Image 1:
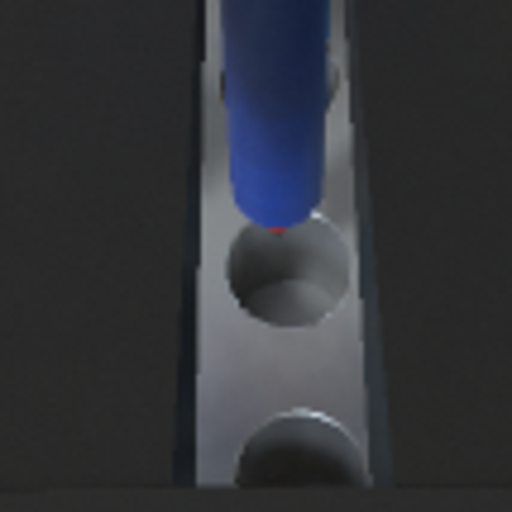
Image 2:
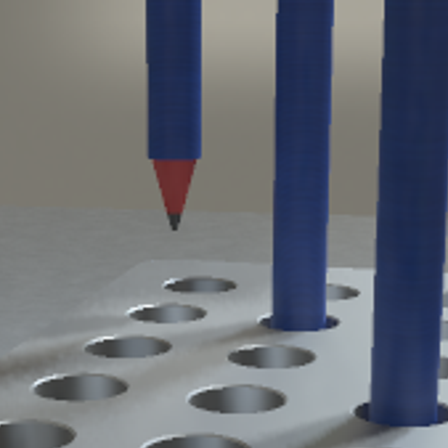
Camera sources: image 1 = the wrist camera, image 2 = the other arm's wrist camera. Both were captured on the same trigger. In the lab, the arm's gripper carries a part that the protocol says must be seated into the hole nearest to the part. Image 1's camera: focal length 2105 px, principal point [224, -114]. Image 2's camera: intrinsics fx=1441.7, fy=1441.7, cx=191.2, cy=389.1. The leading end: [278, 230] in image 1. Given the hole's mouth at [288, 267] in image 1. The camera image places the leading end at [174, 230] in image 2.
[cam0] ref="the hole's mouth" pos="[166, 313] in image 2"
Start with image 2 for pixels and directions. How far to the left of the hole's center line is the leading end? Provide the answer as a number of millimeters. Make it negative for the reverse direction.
-1.3
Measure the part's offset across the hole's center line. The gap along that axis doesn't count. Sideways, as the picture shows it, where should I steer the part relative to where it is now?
Further left
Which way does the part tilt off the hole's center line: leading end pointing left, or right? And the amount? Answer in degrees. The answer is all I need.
0°
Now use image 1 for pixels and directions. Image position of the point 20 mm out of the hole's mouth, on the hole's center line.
[288, 194]
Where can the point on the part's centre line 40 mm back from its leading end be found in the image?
[275, 51]
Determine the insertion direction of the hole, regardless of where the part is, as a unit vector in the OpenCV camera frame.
[0.03, 0.50, 0.86]
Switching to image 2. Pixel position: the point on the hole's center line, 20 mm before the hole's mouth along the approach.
[166, 189]
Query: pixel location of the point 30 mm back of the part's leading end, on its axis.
[173, 37]
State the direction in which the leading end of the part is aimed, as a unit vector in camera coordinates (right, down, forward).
[0.00, 0.96, 0.29]
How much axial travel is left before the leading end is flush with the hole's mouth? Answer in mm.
13.4 mm
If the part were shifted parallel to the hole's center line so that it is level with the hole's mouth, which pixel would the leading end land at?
[174, 312]
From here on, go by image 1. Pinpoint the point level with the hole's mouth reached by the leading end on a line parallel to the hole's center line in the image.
[279, 277]
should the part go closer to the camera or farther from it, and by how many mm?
farther from the camera, 1.1 mm
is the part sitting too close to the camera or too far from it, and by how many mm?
too close to the camera, 1.1 mm
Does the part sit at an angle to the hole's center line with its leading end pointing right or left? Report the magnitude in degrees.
0°
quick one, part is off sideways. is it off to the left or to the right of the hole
to the left
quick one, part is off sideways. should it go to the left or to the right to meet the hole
to the right
